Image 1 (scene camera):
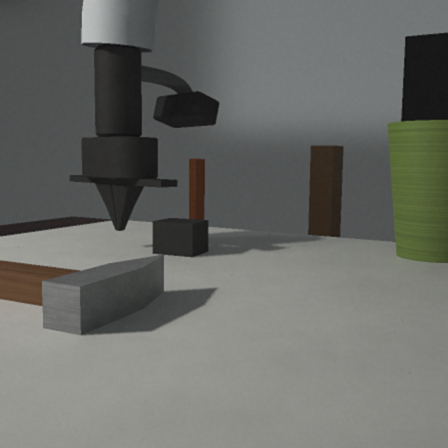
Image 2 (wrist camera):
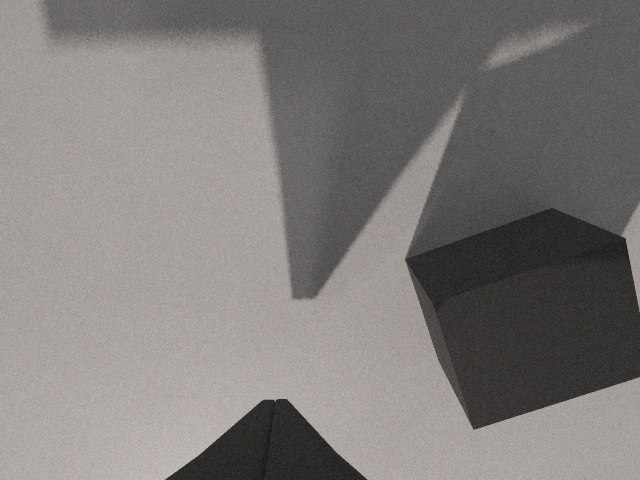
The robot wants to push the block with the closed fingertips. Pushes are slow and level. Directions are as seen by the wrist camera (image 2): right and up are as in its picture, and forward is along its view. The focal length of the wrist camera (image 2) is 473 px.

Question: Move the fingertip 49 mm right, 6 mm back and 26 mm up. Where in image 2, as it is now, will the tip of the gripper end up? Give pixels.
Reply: (489, 304)

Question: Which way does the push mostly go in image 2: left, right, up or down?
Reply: right

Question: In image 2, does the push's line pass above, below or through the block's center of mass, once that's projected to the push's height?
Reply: Above it

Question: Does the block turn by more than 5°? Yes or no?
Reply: Yes
